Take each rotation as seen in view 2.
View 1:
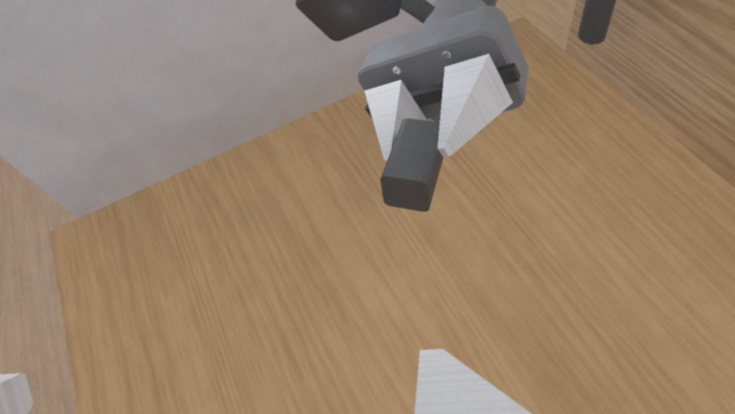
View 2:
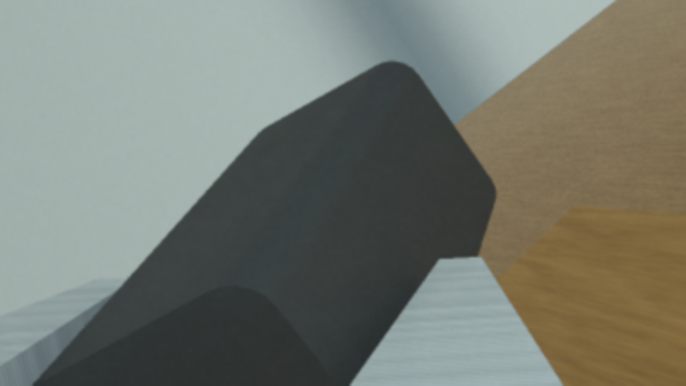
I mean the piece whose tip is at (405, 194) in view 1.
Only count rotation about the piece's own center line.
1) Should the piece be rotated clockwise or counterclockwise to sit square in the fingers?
clockwise
